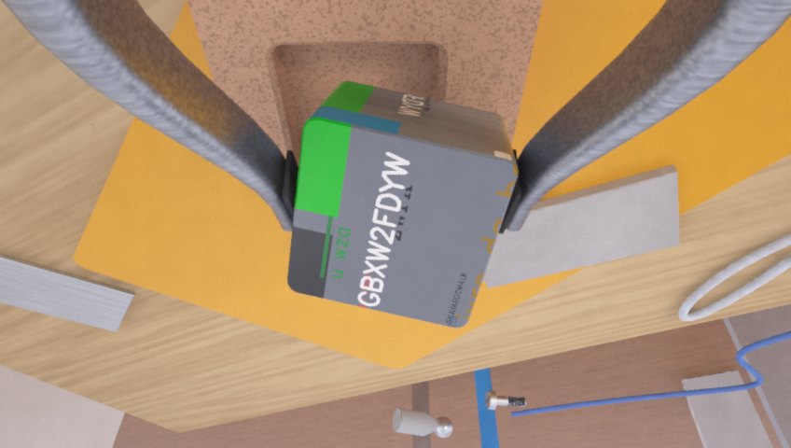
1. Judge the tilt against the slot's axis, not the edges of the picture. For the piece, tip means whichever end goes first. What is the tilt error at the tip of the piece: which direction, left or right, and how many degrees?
Right, 7°
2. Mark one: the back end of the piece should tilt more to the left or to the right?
right
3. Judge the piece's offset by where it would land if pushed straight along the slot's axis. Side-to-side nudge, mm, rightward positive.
-17 mm
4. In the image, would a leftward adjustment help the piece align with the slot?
Yes
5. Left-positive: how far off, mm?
-17 mm
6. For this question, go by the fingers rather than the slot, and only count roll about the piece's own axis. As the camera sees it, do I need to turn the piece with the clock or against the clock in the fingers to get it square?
against
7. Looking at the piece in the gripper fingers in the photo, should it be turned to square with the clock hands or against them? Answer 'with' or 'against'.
against
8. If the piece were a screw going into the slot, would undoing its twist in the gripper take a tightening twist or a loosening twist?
It would take a loosening twist of 11 degrees.
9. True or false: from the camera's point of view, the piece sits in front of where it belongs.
False
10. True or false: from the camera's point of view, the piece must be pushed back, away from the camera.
False
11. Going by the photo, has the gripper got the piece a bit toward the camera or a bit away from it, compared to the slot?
A bit away from the camera, 5 mm.
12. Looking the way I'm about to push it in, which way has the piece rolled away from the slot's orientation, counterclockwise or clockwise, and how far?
Clockwise, 10°.
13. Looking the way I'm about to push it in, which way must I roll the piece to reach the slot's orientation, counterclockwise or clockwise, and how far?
Counterclockwise, 10°.
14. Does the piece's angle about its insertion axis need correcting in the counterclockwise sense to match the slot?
Yes.
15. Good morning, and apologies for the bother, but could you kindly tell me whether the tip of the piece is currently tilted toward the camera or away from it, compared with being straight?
Away
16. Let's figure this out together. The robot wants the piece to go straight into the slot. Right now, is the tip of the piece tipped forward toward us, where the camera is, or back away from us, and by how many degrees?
Back away from us, 21 degrees.
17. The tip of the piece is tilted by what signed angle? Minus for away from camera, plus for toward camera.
-21°
